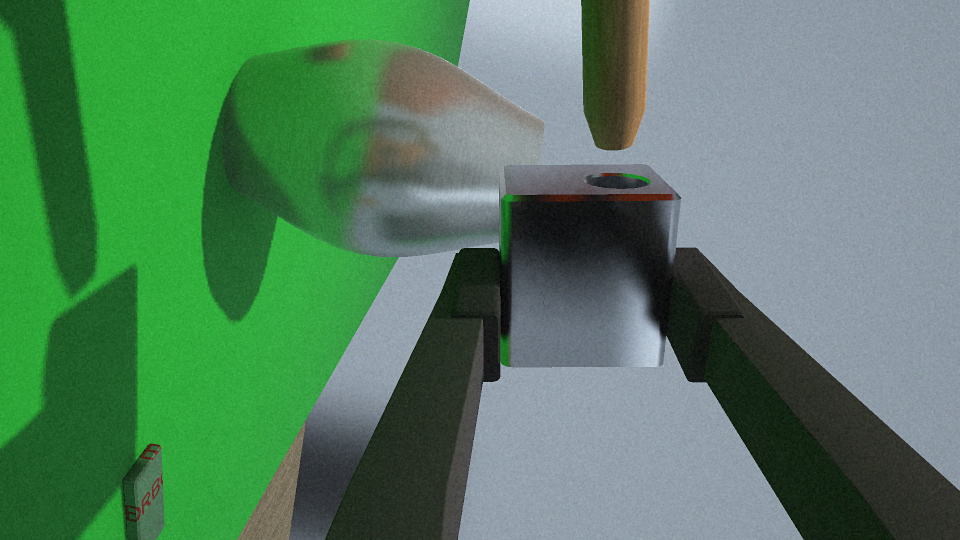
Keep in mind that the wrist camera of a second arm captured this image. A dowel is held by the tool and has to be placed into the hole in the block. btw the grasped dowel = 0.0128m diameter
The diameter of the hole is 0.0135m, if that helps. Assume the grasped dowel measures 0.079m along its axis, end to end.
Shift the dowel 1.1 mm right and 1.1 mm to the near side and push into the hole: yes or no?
No. That move goes the wrong way. Tilt the dowel's tail end 3° right and 12° to the far side, pivoting on its tip. Shift the dowel 1.1 mm right and 1.1 mm to the far side. Then slide it straight in.
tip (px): [614, 142]
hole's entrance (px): [616, 180]
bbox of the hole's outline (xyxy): [585, 173, 647, 188]
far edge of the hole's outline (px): [617, 173]
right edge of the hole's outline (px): [648, 181]
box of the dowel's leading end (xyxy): [594, 135, 633, 150]
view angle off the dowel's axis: 67°
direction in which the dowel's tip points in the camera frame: [0.11, 0.83, 0.54]
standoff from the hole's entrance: 8.5 mm
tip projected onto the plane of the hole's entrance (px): [611, 181]
